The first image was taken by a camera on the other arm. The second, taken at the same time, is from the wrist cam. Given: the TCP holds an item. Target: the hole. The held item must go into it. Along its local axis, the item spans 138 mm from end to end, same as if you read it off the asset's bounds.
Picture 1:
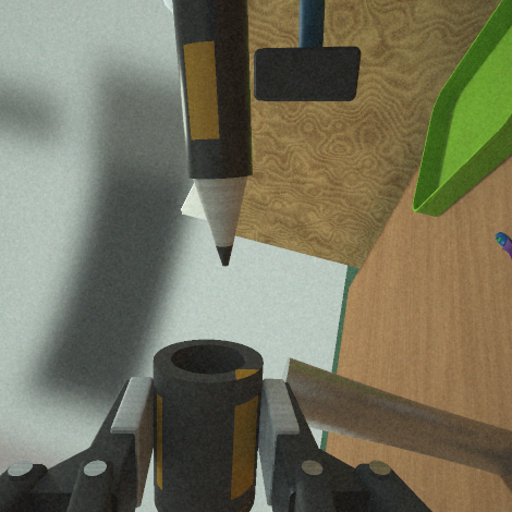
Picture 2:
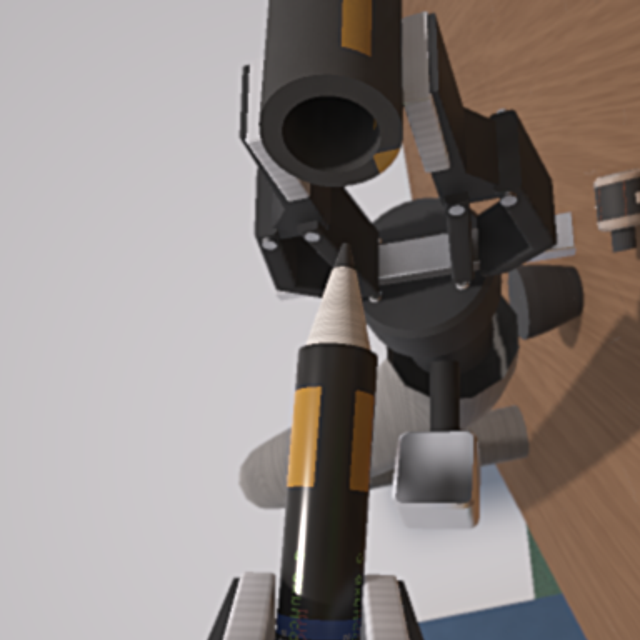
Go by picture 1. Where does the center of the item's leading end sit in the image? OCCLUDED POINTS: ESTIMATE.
[225, 265]
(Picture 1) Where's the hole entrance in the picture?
[209, 358]
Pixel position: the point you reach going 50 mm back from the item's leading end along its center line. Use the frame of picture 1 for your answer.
[214, 72]
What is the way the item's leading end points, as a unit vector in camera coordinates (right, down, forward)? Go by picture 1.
[0.04, 0.93, 0.37]
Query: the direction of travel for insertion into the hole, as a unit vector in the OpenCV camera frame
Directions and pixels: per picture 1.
[-0.05, 0.97, 0.23]
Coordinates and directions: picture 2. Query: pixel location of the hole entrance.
[331, 137]
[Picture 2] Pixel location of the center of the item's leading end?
[346, 245]
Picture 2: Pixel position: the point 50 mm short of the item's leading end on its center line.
[330, 466]
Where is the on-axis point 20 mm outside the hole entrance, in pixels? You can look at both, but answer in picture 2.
[328, 208]
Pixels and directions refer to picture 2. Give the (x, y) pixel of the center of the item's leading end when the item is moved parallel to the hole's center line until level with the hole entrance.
[349, 137]
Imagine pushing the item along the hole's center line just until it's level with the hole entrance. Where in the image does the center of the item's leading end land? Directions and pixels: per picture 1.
[221, 359]
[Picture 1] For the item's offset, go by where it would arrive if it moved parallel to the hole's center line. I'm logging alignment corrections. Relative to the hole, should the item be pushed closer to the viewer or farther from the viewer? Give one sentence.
It should be pushed farther from the viewer.
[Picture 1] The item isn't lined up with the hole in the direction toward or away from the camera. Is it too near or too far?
Too near
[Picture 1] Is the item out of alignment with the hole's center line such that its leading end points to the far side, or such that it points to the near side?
far side
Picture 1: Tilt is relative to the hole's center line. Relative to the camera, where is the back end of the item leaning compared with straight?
Toward the camera
